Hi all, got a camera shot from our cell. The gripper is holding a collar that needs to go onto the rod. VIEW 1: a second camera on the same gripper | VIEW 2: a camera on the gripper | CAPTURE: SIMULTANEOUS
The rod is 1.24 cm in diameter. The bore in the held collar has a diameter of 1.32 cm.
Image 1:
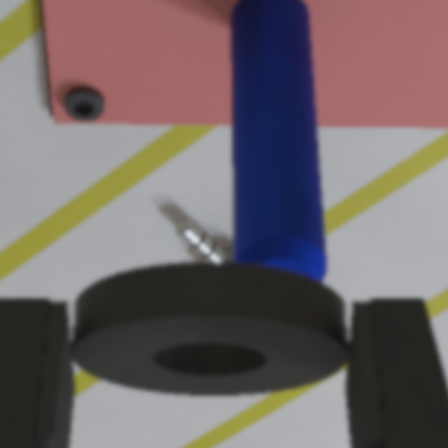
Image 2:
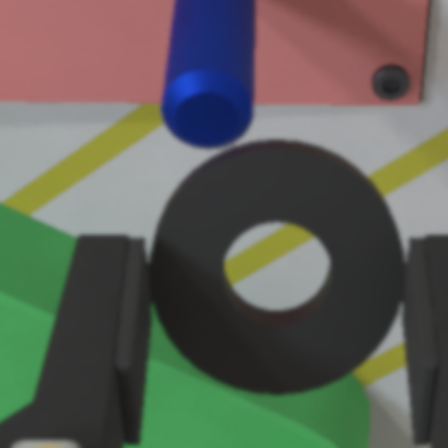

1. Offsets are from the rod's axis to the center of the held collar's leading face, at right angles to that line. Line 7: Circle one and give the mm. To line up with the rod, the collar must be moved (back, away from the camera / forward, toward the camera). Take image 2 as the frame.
Forward, toward the camera, 11 mm
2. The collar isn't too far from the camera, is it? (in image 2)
Yes, it is.
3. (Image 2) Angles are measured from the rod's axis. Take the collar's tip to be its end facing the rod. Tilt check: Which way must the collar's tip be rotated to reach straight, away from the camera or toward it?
The tip must be rotated 21.3° toward the camera.
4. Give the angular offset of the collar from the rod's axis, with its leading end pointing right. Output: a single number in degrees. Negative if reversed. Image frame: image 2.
0.4
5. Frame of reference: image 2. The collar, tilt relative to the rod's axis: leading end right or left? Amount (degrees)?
0.4 degrees right
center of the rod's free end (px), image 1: x=280, y=280
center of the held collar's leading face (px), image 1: x=210, y=308
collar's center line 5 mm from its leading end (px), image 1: x=209, y=349
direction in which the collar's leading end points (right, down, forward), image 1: [0.01, -0.93, 0.36]
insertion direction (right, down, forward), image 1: [0.00, -0.74, 0.67]
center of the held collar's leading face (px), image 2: x=276, y=260
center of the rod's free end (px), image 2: x=206, y=119
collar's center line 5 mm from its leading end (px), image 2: x=277, y=272
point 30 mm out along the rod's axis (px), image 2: x=196, y=262
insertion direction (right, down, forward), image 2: [0.00, -0.59, 0.81]
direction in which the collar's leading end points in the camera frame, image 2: [-0.01, -0.25, 0.97]
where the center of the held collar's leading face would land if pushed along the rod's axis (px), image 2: x=276, y=192
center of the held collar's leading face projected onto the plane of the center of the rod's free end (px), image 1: x=210, y=217
